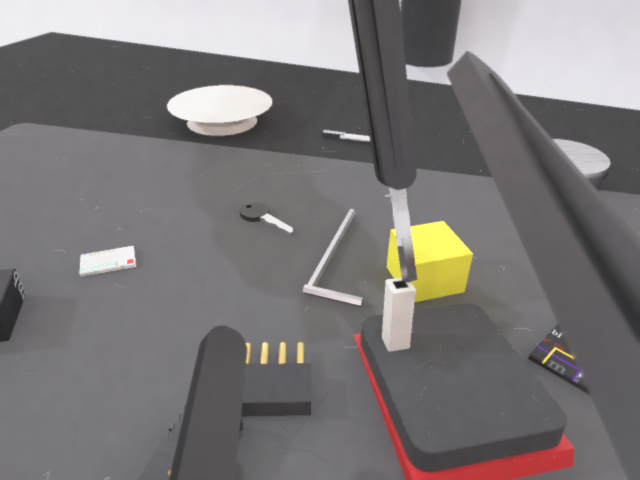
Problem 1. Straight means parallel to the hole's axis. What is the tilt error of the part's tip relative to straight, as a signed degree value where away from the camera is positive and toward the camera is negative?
-14°
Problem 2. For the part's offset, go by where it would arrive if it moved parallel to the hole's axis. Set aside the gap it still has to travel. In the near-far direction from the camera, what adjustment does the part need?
Move it nearer the camera.
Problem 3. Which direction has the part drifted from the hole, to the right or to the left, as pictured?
It has drifted to the right.
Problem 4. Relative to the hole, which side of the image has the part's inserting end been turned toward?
Right
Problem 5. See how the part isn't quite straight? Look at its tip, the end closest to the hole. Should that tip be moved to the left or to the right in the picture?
Left
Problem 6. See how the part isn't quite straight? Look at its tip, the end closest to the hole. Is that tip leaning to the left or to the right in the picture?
Right
